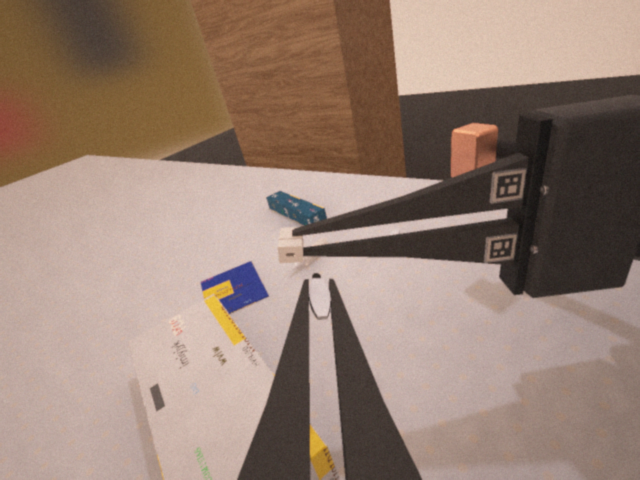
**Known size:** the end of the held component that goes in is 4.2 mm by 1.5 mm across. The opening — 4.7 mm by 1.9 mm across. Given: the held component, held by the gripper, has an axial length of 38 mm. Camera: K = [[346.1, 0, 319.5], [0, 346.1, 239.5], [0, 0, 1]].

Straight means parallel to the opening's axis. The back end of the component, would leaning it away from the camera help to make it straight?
Yes

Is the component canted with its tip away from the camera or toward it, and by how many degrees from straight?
Tip away from the camera, 8°

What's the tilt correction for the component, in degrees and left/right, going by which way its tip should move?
2° right

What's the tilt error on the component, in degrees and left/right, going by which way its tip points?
2° left

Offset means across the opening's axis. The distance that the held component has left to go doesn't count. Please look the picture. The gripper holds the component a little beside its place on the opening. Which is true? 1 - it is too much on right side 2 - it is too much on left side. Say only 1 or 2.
1

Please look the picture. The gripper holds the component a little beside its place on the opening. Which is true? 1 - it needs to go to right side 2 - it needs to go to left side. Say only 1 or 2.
2

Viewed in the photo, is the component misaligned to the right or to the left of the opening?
Right
